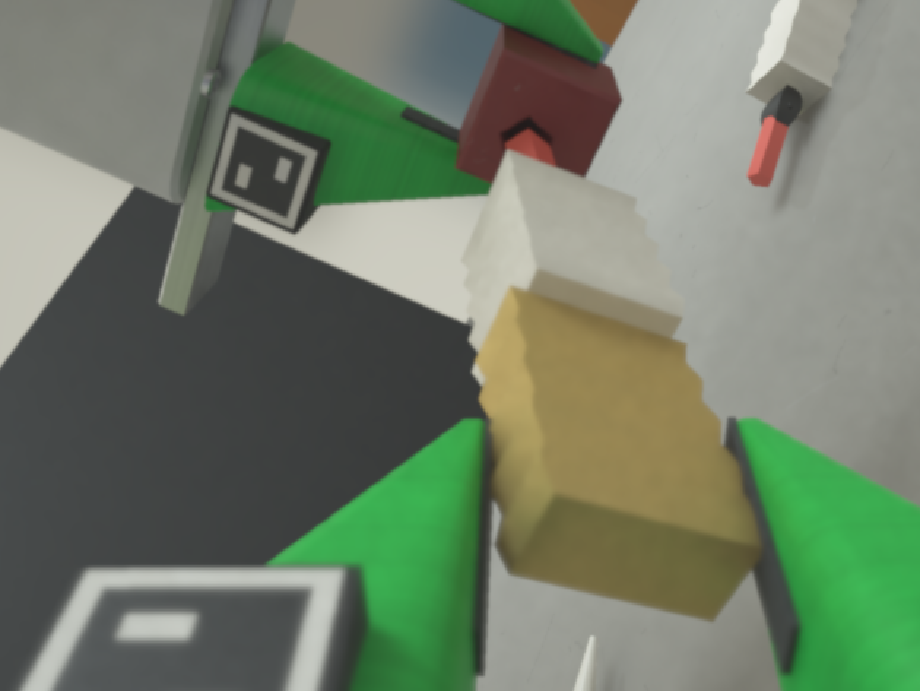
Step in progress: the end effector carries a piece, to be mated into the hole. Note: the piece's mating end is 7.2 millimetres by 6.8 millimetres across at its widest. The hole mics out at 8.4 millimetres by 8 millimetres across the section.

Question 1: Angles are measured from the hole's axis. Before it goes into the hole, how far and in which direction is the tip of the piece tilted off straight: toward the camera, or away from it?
2° toward the camera
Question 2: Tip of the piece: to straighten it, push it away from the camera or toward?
Away
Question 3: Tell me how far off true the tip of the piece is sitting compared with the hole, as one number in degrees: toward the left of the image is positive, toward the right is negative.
5°
